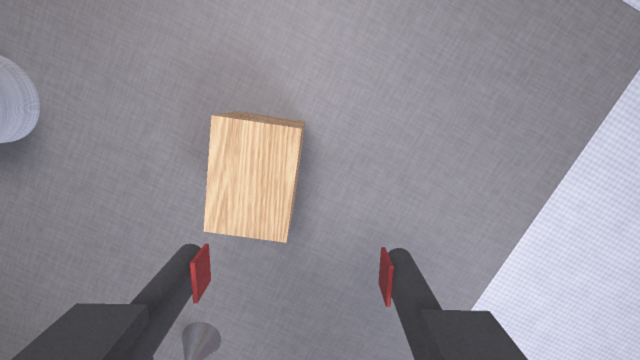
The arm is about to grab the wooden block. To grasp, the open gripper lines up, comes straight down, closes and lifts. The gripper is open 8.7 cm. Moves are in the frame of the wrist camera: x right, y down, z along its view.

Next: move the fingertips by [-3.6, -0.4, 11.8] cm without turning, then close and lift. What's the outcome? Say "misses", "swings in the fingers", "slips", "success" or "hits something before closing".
slips
